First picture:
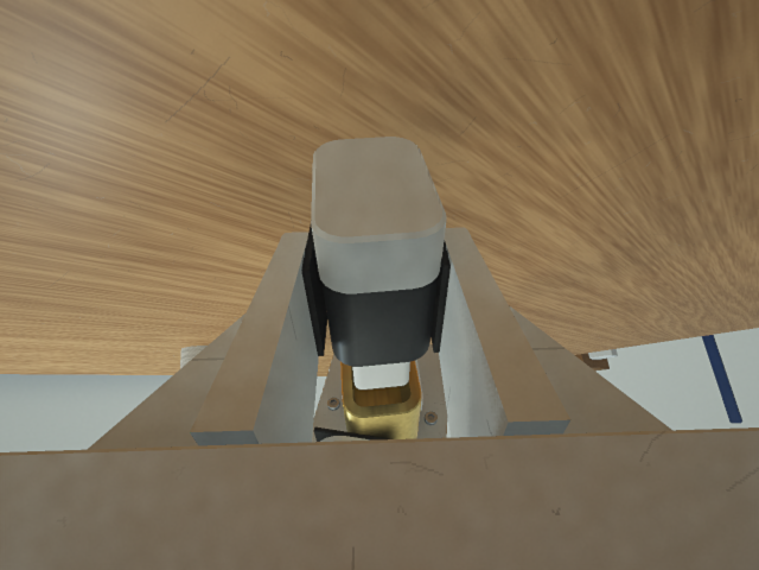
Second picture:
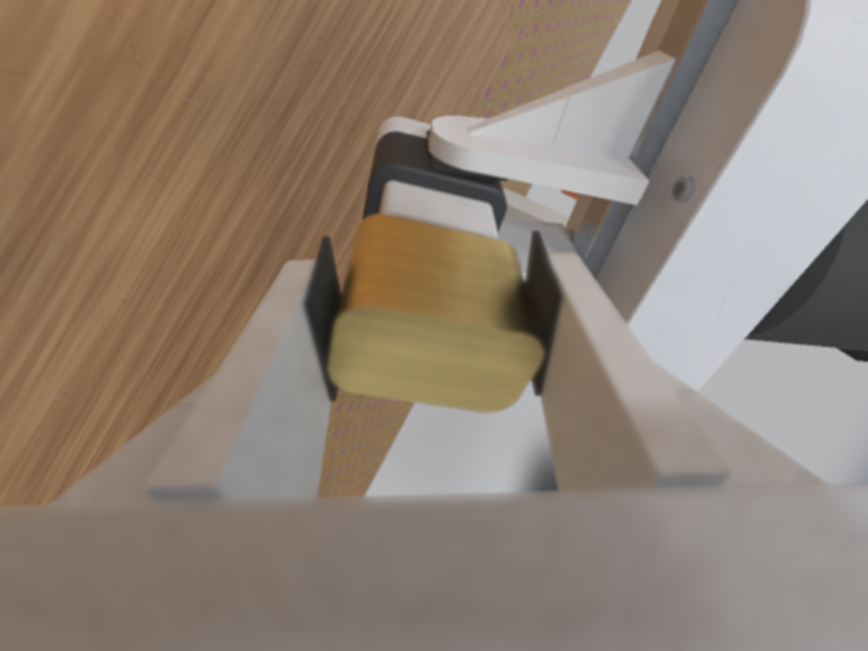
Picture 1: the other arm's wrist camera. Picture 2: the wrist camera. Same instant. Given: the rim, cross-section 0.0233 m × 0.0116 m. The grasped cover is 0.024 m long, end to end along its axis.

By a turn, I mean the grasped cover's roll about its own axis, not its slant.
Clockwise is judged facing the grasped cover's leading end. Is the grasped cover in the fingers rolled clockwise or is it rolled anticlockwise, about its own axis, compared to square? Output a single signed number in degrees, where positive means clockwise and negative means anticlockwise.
-16
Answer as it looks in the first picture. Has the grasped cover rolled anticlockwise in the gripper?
yes
